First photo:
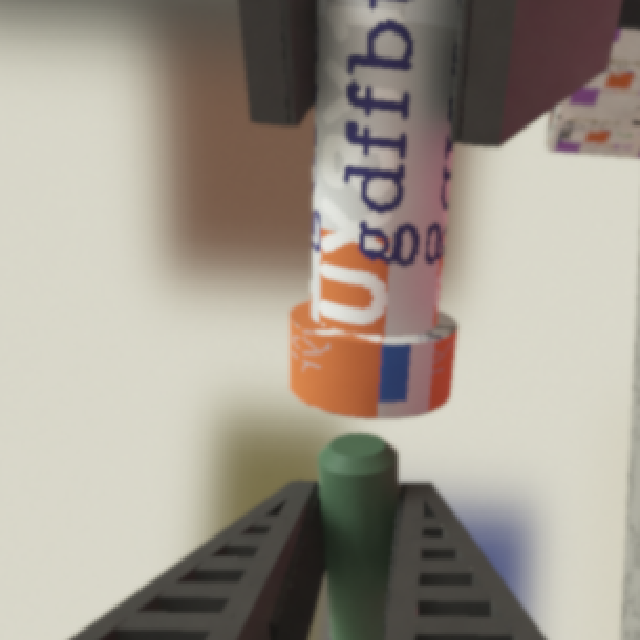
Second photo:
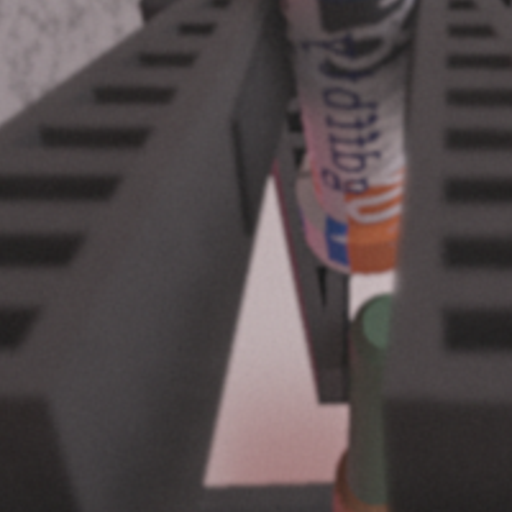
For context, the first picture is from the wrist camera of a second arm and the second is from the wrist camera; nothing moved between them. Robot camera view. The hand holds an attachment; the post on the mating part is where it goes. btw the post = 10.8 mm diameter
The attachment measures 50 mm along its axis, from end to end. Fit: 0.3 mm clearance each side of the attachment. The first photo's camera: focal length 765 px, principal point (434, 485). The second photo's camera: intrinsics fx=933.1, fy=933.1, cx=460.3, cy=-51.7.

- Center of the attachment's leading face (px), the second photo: (371, 213)
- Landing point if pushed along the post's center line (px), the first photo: (374, 479)
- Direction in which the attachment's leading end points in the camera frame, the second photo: [-0.01, 0.72, 0.69]
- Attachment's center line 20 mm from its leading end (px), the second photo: (362, 124)
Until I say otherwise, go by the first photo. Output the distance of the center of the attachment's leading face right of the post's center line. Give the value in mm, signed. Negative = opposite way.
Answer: 1.9
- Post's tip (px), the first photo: (357, 444)
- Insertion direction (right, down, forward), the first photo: [-0.01, 0.87, 0.49]
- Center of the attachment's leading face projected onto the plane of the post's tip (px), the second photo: (369, 259)
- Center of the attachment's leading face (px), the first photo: (370, 389)
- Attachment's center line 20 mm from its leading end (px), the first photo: (381, 204)
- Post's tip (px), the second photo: (390, 322)
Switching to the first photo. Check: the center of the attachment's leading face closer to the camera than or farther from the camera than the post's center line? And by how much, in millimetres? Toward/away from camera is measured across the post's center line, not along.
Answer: 9.7 mm closer
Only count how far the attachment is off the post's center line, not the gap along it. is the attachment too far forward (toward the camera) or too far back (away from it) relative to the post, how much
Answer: too far forward, 9.7 mm
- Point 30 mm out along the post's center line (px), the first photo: (346, 205)
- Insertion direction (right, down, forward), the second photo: [-0.09, 0.75, 0.66]
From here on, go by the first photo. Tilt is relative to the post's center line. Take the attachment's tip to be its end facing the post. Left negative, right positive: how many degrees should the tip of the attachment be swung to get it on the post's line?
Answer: 5°
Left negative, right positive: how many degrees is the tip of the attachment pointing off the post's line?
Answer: -5°
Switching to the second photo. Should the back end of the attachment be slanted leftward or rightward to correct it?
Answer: It should be slanted rightward.
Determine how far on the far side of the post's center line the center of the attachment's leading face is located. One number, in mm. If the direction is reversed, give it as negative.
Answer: 9.3
